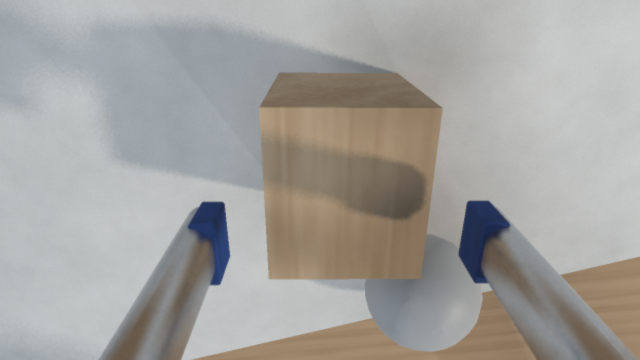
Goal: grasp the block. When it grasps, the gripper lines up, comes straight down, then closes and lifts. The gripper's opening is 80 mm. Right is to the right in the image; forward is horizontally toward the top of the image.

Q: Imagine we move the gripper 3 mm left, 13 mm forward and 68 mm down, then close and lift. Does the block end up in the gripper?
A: Yes.

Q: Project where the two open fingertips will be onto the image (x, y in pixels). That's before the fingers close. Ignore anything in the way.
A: (247, 134) and (411, 133)

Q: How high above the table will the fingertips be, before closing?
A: 32 mm

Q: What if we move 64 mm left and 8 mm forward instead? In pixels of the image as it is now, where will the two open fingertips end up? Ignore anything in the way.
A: (31, 210) and (273, 209)

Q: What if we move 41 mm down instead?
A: (247, 181) and (429, 181)

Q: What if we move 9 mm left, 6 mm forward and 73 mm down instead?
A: (238, 144) and (396, 144)

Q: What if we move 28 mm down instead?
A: (241, 194) and (438, 194)

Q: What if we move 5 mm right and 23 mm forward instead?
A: (237, 168) and (487, 167)

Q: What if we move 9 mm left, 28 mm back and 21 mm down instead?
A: (222, 263) and (413, 262)
